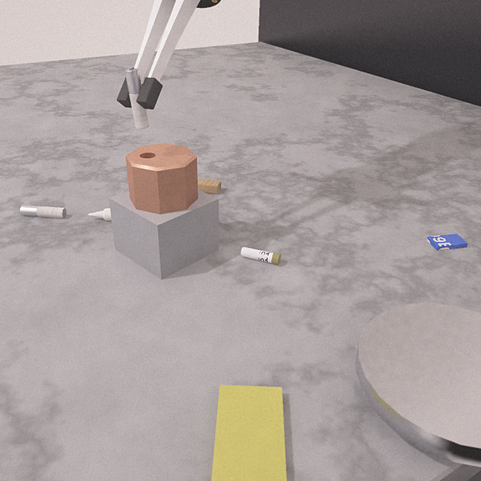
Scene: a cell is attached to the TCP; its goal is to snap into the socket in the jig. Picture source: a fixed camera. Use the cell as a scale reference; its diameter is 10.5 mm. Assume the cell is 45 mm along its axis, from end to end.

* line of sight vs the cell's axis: 76 deg
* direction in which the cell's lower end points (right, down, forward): [0.09, 0.88, 0.47]
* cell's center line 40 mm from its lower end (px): (132, 74)

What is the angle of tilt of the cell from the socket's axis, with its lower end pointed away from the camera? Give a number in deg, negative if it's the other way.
-4

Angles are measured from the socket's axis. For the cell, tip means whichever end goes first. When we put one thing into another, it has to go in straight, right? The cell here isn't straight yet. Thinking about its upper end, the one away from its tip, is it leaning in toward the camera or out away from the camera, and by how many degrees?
Out away from the camera, 4 degrees.

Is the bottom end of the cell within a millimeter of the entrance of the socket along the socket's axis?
no

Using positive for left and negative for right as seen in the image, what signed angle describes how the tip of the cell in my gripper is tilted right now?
-6°
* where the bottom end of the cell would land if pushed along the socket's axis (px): (144, 156)
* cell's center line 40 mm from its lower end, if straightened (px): (138, 75)
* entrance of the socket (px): (147, 155)

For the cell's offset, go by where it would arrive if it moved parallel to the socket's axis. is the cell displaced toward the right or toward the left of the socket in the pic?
toward the left

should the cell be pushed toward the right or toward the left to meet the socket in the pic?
toward the right
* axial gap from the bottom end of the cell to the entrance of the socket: 24.5 mm
